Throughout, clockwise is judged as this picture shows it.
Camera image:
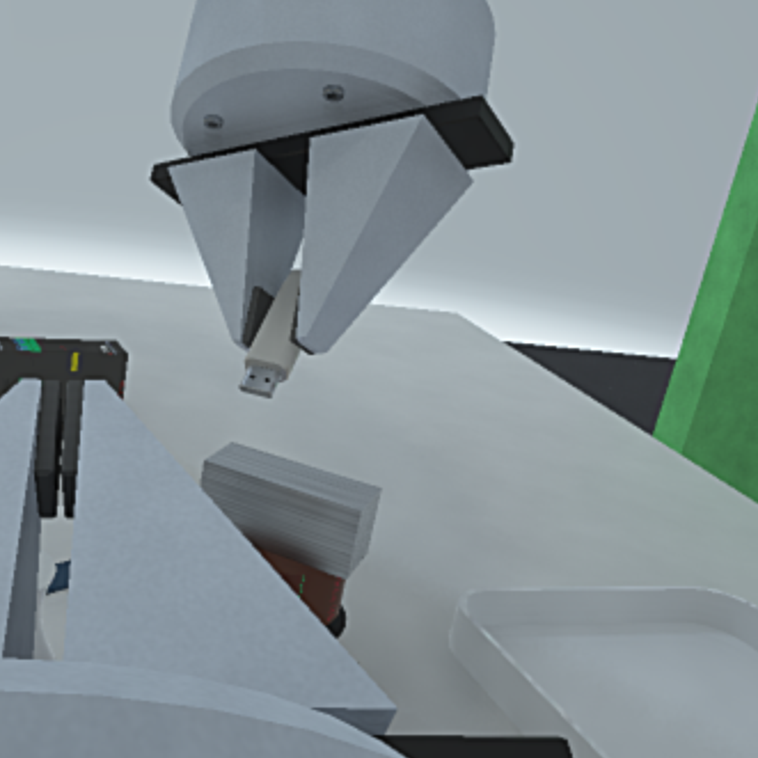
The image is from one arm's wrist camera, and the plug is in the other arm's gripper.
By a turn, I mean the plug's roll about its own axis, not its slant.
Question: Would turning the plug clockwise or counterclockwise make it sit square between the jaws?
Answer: counterclockwise
